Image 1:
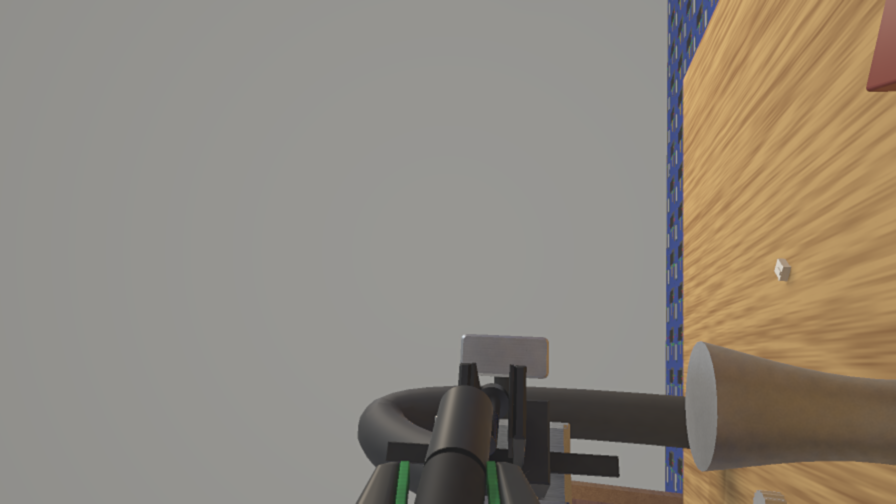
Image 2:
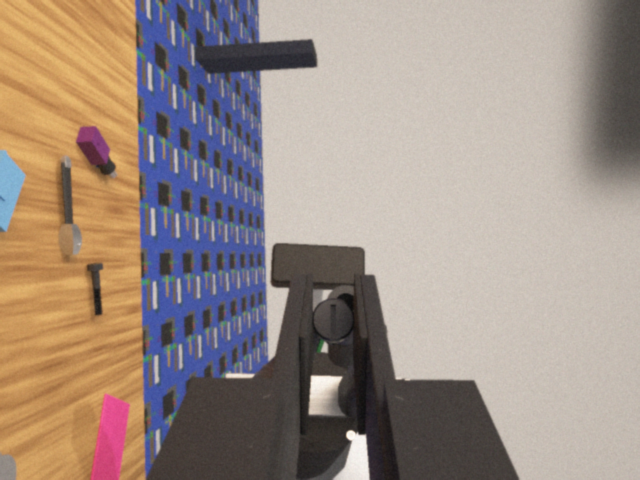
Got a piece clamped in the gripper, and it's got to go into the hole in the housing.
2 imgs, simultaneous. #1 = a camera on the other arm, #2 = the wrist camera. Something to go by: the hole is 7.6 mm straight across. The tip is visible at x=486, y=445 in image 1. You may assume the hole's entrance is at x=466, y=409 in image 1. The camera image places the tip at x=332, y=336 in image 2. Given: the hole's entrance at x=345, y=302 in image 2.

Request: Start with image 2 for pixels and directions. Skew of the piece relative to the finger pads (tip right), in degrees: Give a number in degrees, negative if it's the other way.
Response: 0
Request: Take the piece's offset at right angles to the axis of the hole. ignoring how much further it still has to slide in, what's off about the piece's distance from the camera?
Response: it's too close
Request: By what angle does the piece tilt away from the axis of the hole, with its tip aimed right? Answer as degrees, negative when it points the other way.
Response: -1
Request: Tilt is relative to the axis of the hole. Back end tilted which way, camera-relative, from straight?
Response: Toward the camera.
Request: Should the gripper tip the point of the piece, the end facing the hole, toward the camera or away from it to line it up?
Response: Toward the camera
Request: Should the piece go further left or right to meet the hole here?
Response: right
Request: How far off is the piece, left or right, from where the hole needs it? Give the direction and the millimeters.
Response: 4 mm left
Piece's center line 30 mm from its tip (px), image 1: x=491, y=407
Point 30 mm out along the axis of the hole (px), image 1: x=475, y=354
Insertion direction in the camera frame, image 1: [-0.13, 0.28, -0.95]
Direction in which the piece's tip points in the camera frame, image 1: [-0.12, 0.06, -0.99]
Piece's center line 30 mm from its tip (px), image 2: x=333, y=323
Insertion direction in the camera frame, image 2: [0.02, 0.49, 0.87]
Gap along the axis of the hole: 6 mm
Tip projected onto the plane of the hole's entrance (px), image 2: x=332, y=342
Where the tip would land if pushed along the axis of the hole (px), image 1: x=484, y=459
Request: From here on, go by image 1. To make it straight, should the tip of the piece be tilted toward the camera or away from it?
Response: The tip should be tilted 13° away from the camera.
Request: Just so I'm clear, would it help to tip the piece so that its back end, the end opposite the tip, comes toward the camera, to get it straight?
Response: Yes
